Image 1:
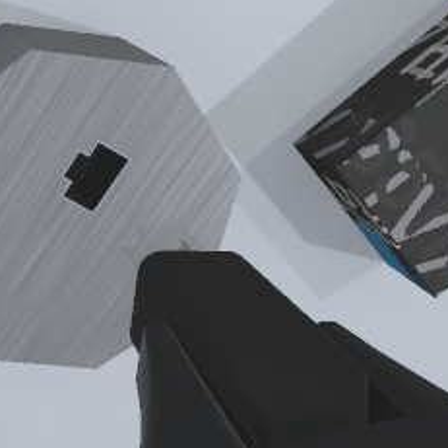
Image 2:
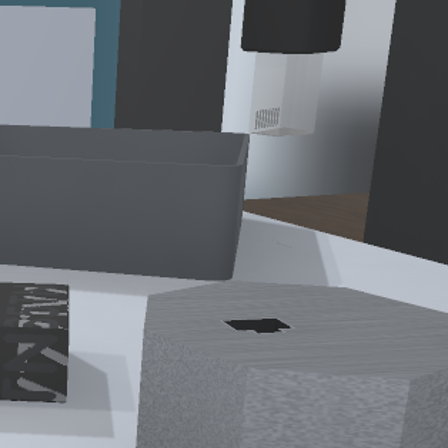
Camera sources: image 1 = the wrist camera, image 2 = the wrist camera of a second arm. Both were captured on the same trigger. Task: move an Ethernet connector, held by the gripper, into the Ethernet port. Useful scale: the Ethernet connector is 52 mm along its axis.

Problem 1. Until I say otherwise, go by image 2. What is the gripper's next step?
Swing the Ethernet connector's back end 4° farther from the camera, pivoting on its tip. Twist it 29° clockwise, as seen from its back end. Move the Ethernet connector 0.7 mm left. Then push it straight in.
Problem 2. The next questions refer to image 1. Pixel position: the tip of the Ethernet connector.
(155, 261)
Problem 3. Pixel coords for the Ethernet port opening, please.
(95, 177)
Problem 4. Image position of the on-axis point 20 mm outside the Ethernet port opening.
(123, 213)
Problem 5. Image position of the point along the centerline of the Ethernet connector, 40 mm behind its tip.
(261, 395)
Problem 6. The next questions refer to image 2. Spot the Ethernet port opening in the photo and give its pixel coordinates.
(257, 324)
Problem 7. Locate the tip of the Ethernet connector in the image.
(280, 131)
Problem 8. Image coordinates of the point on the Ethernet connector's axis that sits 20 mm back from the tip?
(292, 22)
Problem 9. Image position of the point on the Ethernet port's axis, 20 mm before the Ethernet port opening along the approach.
(267, 228)
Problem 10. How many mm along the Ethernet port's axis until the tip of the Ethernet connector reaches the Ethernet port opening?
38.8 mm
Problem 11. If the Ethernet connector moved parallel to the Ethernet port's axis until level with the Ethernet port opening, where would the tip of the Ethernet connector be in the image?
(260, 324)
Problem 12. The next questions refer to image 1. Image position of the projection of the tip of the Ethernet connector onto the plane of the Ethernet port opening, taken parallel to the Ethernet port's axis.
(93, 181)
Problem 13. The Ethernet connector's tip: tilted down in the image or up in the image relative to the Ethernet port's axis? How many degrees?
Down, 3°
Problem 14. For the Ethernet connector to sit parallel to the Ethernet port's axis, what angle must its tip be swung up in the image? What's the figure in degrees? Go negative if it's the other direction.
3
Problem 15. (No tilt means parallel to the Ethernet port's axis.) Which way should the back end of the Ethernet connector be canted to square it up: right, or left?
It should be canted right.
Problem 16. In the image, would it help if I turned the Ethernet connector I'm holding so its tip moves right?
No
